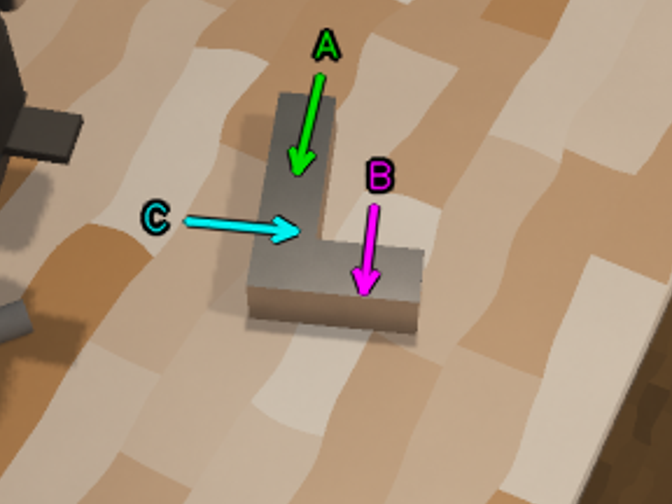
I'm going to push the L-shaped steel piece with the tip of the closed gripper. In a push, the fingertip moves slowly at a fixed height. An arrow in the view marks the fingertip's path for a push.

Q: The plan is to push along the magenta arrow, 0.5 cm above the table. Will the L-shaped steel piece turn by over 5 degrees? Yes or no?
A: Yes

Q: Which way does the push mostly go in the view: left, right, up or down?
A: down

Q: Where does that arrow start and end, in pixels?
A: From (374, 207) to (363, 291)
